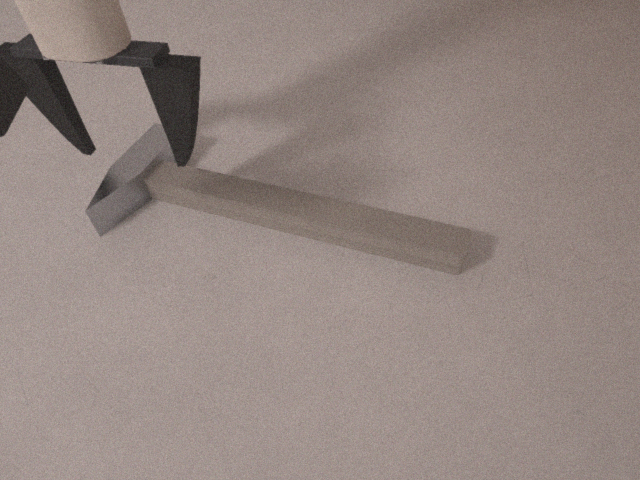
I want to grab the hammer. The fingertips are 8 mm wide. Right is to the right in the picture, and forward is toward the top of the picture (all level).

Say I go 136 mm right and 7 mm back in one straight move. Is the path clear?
Yes.
